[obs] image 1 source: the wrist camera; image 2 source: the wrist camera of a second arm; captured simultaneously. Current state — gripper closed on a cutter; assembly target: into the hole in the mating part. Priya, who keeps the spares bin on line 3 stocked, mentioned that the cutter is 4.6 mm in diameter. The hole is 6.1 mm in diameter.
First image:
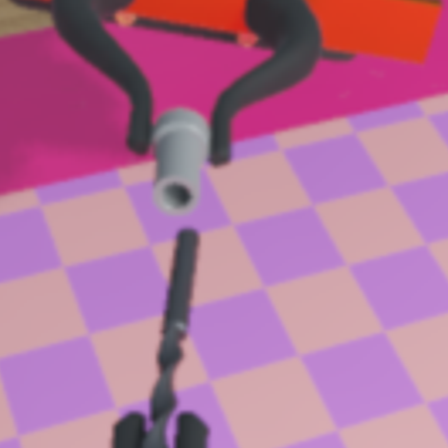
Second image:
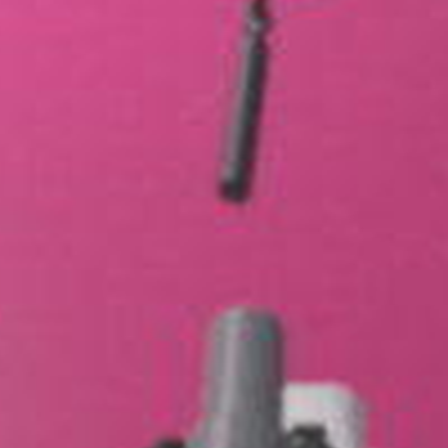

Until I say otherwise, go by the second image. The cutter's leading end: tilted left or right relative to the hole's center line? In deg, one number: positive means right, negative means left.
-2.5
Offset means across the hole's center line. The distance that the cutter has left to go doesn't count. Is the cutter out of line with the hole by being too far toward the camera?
Yes
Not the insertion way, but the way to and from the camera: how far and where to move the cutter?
5.0 mm farther from the camera
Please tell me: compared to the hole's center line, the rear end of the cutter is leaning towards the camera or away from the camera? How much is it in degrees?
Towards, 3.6 degrees
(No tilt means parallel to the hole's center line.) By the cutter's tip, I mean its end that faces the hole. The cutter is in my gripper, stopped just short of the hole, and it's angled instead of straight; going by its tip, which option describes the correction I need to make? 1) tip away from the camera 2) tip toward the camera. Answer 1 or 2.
2
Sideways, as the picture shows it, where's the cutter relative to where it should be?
Too far left
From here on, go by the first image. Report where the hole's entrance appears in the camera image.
(175, 196)
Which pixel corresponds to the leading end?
(188, 236)
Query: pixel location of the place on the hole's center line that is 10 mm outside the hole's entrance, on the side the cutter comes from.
(173, 226)
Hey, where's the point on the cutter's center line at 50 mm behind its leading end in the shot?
(161, 420)
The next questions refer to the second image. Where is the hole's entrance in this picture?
(249, 334)
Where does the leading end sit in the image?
(234, 194)
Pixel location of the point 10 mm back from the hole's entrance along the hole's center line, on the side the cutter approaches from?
(252, 277)
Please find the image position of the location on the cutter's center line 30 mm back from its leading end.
(255, 44)
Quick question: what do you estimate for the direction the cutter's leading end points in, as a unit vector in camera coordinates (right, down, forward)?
[-0.05, 0.81, -0.58]
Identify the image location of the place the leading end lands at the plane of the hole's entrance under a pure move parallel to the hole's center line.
(224, 303)
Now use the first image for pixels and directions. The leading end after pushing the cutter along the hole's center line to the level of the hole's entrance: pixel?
(192, 176)
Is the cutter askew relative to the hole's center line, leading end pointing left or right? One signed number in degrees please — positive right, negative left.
2.7
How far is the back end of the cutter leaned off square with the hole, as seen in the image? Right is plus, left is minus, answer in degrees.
-2.7°
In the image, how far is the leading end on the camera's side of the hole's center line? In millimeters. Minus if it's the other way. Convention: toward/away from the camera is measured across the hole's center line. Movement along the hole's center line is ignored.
5.2
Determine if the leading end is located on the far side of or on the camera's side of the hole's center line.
Camera's side
